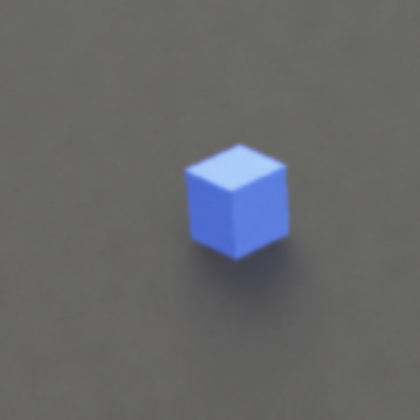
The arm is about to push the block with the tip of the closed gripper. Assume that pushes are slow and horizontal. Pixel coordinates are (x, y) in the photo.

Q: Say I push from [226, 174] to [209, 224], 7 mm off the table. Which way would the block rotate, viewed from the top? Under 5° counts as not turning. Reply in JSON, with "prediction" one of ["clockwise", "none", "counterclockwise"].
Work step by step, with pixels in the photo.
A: In the photo, it goes mostly down.
The center of mass is at [237, 201]. Projected to the push's height, it's at [238, 215].
The push's line passes left of the center of mass.
Pushing down, left of the center of mass, turns it counterclockwise.
Answer: {"prediction": "counterclockwise"}
